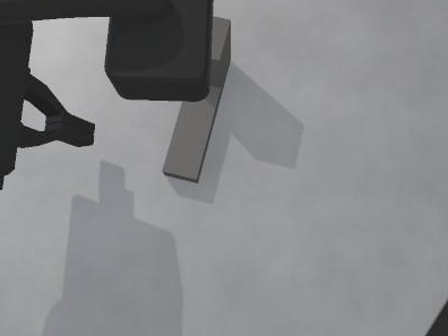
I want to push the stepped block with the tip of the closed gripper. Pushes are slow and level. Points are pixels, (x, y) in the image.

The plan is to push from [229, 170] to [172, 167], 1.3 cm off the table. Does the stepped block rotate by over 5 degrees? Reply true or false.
true
